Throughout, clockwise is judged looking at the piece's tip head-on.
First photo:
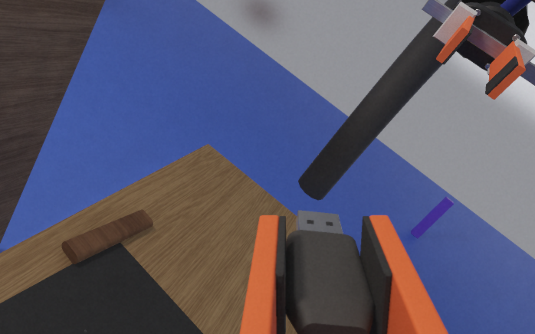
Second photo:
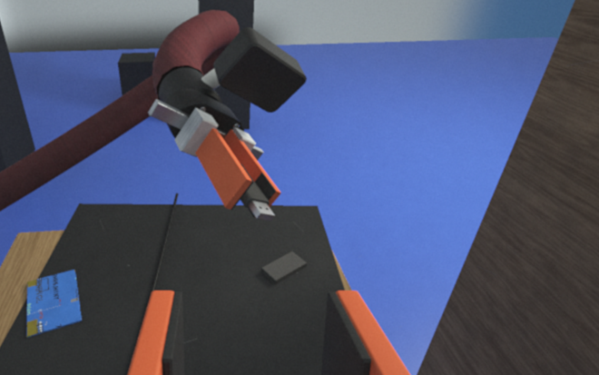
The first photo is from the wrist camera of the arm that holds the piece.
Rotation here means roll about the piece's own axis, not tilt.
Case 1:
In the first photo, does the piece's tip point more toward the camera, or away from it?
Away
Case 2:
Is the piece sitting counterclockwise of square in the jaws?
Yes
